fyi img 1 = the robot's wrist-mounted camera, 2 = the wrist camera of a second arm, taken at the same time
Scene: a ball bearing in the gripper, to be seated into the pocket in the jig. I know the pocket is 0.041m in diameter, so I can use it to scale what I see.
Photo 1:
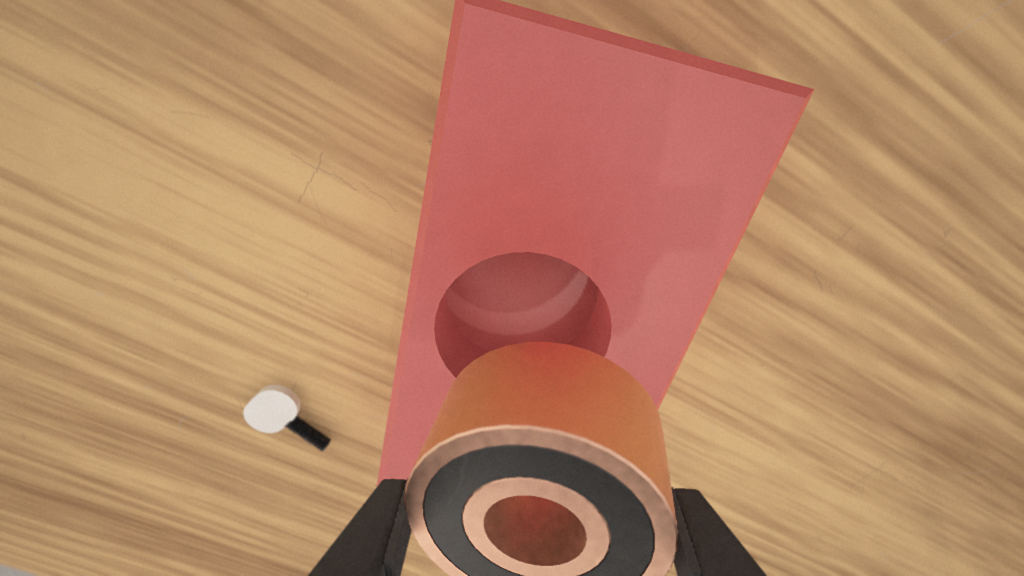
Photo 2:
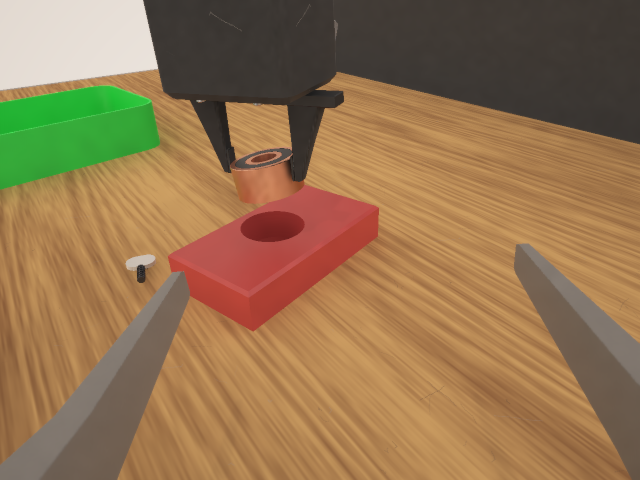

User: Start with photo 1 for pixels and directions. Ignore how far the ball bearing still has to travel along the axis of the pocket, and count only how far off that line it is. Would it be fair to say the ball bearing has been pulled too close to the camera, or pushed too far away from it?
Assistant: pushed
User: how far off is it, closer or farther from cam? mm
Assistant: farther, 5 mm
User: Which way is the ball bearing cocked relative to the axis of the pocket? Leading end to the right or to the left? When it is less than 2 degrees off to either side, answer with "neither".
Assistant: right
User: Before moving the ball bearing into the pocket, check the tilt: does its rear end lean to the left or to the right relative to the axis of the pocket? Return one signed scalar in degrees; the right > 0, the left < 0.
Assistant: -10
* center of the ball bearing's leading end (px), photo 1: (548,434)
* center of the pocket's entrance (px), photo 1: (522,334)
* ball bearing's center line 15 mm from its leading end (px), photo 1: (538,503)
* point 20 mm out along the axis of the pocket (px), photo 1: (524,389)
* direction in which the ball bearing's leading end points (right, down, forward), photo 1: [0.18, -0.44, 0.88]
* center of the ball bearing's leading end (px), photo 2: (271,189)
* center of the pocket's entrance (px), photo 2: (272,225)
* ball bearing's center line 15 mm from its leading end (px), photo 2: (265,166)
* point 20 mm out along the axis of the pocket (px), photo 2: (270,197)
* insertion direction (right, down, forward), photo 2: [0.03, 0.86, 0.51]
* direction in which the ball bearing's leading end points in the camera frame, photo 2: [0.19, 0.88, 0.44]
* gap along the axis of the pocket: 28 mm
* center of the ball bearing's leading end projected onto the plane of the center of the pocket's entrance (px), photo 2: (275,229)
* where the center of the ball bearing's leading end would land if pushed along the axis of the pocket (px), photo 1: (541,349)
